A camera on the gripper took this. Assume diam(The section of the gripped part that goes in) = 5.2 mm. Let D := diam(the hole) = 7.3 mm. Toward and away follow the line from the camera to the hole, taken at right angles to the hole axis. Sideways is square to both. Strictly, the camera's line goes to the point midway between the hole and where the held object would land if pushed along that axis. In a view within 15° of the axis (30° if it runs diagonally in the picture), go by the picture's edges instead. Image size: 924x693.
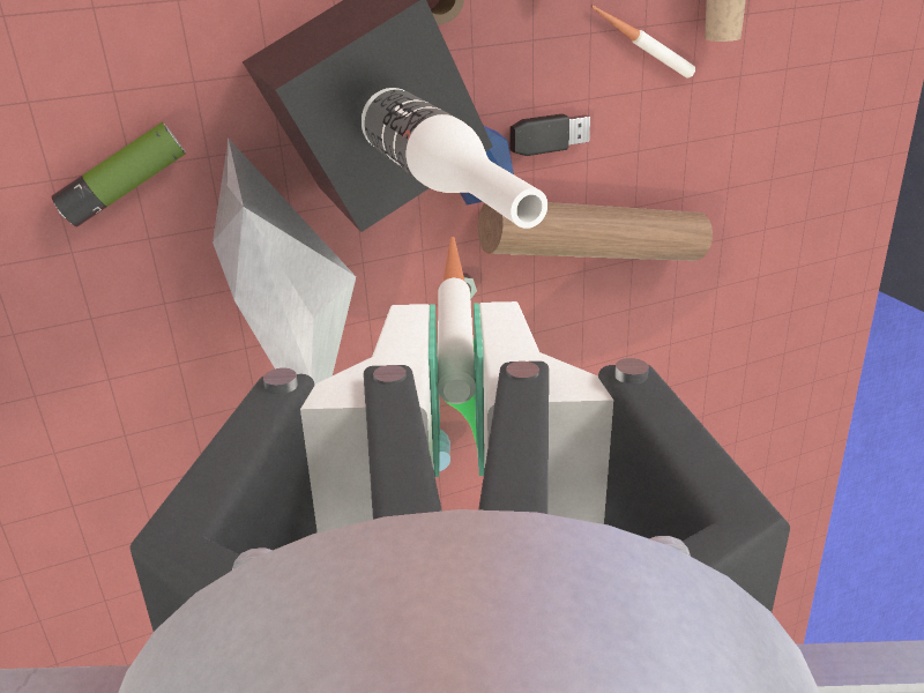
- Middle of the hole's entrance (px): (529, 208)
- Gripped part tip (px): (452, 238)
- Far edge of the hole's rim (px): (539, 215)
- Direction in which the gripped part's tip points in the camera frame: [-0.02, -0.49, 0.87]
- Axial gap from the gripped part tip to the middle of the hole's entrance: 9 mm
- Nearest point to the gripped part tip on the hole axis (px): (546, 219)
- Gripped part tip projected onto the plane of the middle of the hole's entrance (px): (438, 226)
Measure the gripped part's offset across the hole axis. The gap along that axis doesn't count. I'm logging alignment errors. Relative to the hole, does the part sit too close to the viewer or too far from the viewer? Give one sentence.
It sits too close to the viewer.
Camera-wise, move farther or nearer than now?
Farther
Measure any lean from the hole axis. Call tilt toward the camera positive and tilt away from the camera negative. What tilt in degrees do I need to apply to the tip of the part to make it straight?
+17°
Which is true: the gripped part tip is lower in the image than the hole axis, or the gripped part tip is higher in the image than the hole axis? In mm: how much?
Lower, 17 mm
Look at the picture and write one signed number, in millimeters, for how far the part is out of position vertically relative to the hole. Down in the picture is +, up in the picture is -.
+17 mm
